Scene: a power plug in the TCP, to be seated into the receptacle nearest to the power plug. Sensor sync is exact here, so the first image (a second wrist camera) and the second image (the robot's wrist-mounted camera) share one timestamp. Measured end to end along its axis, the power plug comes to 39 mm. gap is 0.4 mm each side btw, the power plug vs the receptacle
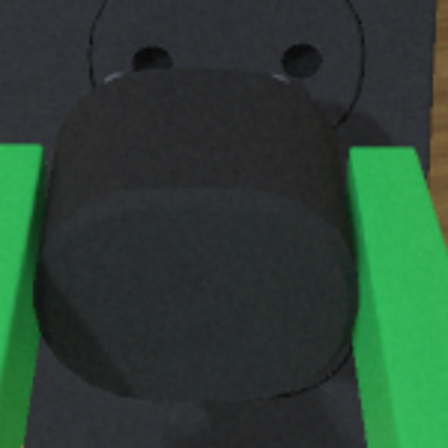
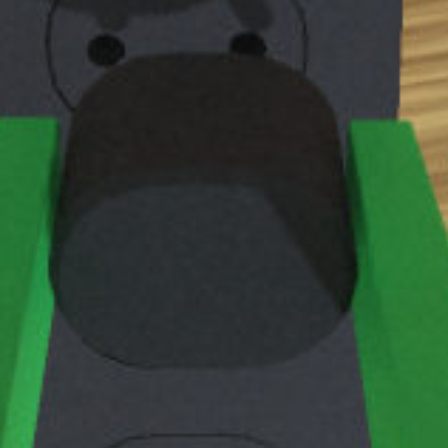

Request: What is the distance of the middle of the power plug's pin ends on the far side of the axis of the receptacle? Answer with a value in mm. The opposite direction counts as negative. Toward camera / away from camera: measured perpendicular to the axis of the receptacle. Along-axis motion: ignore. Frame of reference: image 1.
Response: 0.2

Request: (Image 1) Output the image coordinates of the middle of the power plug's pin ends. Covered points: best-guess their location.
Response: [197, 86]

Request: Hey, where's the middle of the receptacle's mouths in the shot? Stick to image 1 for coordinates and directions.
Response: [226, 62]

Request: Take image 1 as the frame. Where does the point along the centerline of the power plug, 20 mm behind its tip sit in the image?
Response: [196, 187]

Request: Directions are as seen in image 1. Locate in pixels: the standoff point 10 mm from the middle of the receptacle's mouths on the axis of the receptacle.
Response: [228, 107]

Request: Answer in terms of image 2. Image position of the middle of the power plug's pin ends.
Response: [204, 69]

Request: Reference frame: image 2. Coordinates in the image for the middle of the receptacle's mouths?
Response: [176, 49]

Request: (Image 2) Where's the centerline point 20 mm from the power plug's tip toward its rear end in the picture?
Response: [203, 165]

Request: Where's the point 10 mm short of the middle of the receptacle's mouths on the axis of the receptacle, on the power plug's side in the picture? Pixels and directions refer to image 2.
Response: [174, 92]

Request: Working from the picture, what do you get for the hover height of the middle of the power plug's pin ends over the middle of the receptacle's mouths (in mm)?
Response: 5.0 mm

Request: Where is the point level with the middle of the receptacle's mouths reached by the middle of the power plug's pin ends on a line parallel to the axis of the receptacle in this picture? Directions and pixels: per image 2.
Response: [204, 48]

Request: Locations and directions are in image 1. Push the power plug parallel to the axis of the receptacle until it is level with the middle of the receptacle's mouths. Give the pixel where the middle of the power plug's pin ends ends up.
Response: [197, 64]
